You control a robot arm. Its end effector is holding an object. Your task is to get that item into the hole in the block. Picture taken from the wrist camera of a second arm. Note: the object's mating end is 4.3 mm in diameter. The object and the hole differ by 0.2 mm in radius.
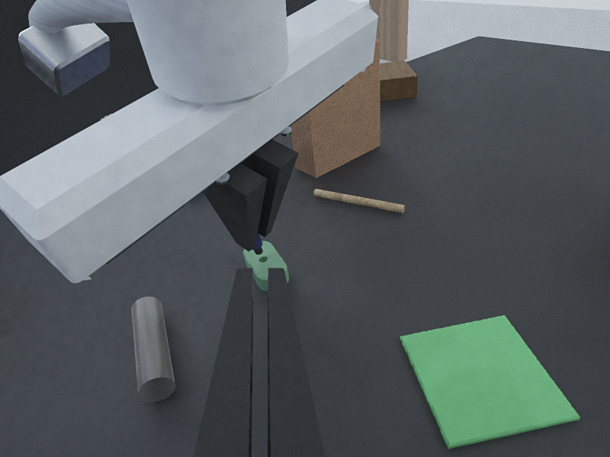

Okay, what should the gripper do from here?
Tilt the object's rear end 8° to the right and 6° away from the viewer, pivoting on its tip. Move the object 0.12 cm to the right and 0.11 cm toward the viewer. Then slide it straight in.

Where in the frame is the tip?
(259, 252)

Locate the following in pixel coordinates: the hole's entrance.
(263, 259)

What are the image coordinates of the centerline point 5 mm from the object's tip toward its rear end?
(256, 245)

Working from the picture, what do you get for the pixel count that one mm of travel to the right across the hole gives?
1.9

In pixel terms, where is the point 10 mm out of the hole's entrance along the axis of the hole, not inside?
(259, 244)

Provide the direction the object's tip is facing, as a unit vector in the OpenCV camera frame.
[0.22, 0.71, 0.67]

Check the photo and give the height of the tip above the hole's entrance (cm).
0.43 cm

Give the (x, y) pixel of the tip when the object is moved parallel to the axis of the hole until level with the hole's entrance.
(260, 258)

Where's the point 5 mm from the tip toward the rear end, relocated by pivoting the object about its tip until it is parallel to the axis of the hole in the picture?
(257, 244)
